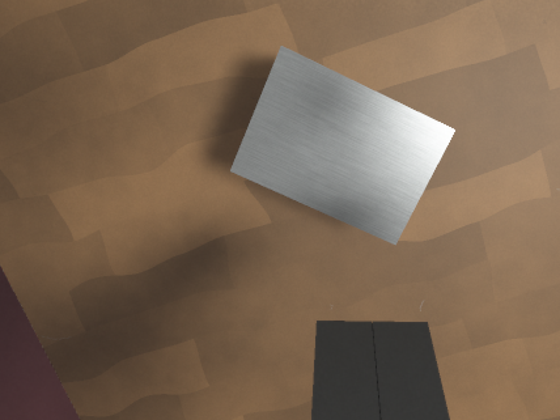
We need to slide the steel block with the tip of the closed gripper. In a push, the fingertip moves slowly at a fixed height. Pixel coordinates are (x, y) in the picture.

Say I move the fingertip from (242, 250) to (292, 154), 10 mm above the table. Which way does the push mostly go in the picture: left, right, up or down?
up

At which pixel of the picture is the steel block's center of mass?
(340, 145)

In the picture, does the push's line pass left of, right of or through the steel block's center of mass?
Left of it

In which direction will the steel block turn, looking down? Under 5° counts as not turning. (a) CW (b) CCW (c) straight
a
